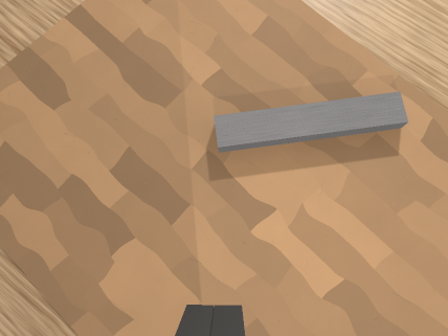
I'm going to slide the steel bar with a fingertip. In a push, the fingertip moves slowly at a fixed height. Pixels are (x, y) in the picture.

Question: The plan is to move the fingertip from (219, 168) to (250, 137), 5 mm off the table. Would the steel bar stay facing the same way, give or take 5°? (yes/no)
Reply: no
